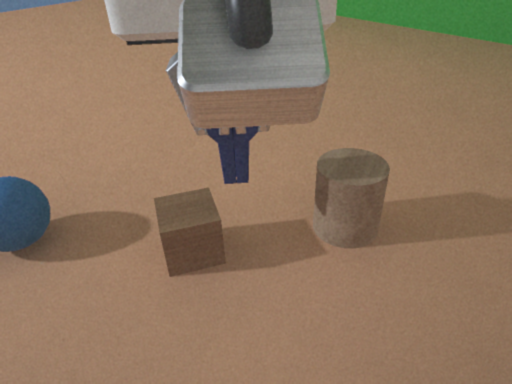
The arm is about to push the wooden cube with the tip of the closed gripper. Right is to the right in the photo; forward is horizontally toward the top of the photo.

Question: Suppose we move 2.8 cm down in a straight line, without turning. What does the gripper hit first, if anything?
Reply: Nothing
